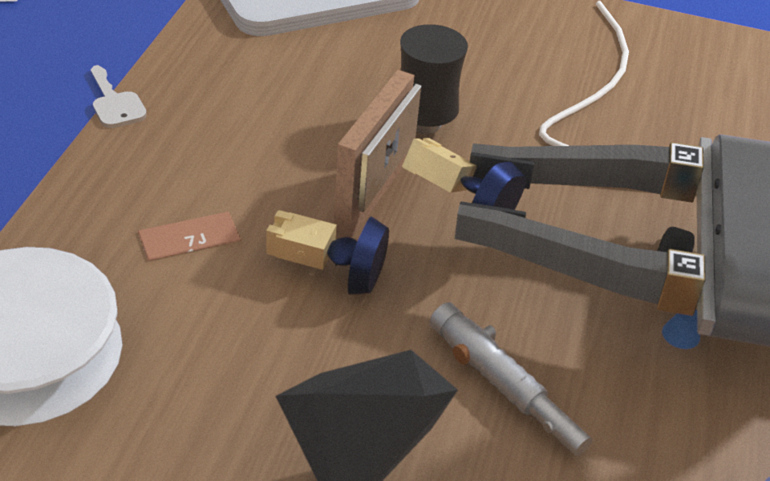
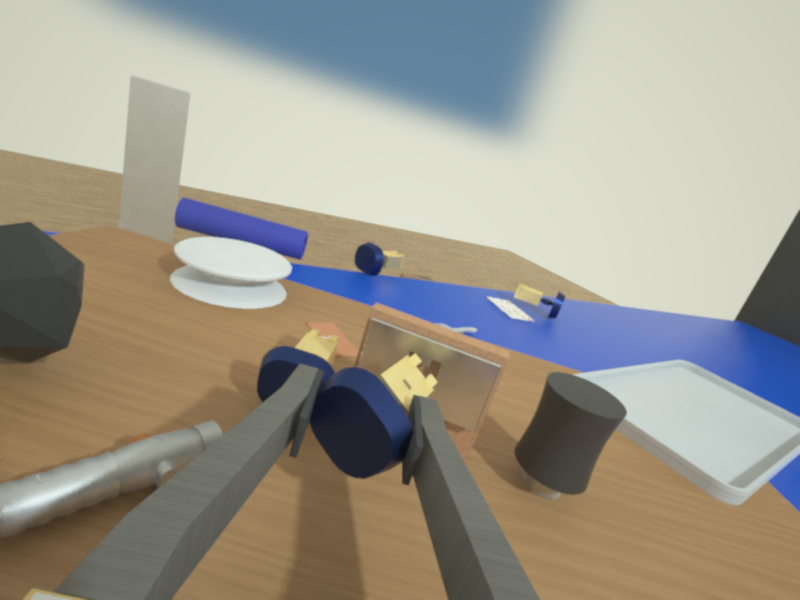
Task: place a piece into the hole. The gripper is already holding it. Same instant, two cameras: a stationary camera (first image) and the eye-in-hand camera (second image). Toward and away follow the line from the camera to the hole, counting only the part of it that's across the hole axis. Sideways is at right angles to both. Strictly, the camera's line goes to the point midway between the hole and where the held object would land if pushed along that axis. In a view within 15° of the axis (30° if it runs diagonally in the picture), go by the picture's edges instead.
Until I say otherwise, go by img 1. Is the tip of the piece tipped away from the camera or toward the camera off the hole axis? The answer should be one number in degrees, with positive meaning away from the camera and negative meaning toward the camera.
+9

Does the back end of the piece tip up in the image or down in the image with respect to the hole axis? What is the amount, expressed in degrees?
down, 9 degrees

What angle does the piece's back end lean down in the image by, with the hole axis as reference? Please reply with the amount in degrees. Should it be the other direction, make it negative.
+9

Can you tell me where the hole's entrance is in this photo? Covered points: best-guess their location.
[391, 147]

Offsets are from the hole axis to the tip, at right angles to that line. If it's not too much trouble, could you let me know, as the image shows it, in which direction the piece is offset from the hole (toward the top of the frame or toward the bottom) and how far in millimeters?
Toward the top of the frame, 1.7 mm

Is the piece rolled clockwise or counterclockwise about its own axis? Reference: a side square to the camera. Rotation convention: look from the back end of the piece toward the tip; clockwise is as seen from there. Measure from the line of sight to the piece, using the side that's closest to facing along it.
counterclockwise

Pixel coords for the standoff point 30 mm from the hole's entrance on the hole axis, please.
[445, 166]

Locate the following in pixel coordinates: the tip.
[414, 152]

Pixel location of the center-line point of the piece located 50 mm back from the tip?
[496, 196]

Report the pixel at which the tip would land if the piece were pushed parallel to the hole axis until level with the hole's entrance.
[391, 144]

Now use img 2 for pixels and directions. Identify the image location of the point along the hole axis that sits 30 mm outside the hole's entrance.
[407, 400]

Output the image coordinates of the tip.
[414, 376]

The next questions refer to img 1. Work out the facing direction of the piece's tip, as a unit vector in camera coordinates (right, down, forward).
[-0.80, -0.47, 0.38]

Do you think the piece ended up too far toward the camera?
Yes

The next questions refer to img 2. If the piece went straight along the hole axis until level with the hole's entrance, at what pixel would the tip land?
[420, 364]

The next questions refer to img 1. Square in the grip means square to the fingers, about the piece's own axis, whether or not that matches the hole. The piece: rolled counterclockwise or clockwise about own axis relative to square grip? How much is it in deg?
clockwise, 29 degrees

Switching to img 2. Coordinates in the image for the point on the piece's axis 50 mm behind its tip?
[358, 424]

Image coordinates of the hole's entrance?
[420, 371]

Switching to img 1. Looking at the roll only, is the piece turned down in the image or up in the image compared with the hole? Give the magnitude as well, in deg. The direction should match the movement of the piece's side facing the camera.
up, 30 degrees

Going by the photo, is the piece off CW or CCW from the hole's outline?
It's off 30° CW.
